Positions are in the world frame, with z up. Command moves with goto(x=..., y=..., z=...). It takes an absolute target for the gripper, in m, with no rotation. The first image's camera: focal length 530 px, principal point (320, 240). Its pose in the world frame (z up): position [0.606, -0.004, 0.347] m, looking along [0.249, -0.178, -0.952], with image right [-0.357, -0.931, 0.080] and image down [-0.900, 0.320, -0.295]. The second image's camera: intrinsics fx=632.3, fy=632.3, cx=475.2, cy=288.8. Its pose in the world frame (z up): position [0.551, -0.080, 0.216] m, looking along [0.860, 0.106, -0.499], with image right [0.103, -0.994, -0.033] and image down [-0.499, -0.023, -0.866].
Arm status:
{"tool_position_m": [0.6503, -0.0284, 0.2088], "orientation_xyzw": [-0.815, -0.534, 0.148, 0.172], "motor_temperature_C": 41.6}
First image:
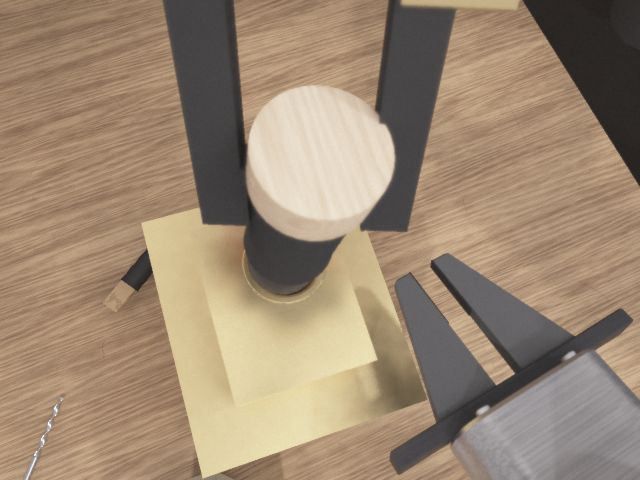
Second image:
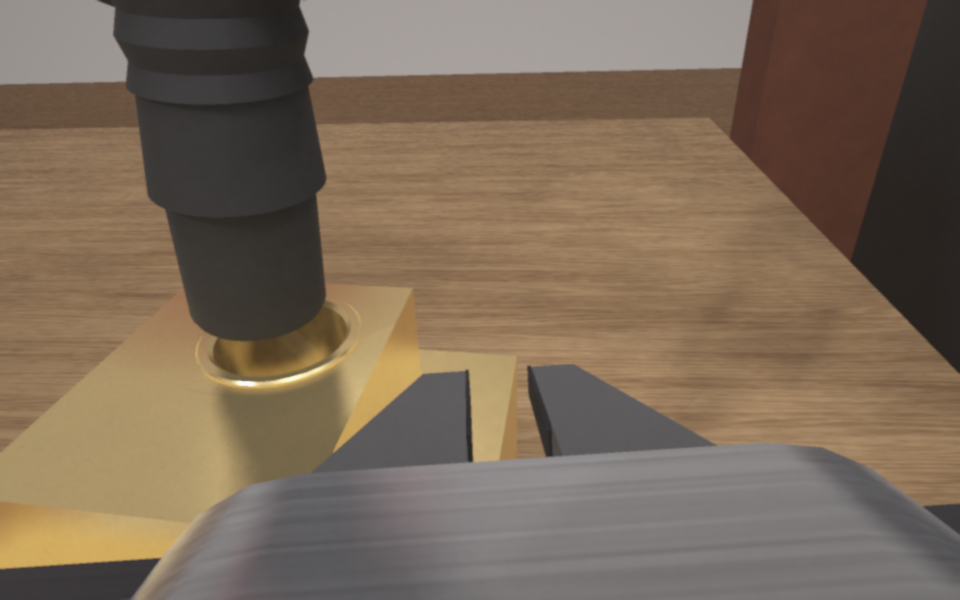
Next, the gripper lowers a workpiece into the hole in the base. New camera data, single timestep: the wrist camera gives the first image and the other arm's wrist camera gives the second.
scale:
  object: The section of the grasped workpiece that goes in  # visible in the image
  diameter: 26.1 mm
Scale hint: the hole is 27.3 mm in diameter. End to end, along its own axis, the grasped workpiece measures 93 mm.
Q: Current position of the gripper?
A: [0.6503, -0.0284, 0.2088]
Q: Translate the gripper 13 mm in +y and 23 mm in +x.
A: goto(x=0.6733, y=-0.0154, z=0.2088)
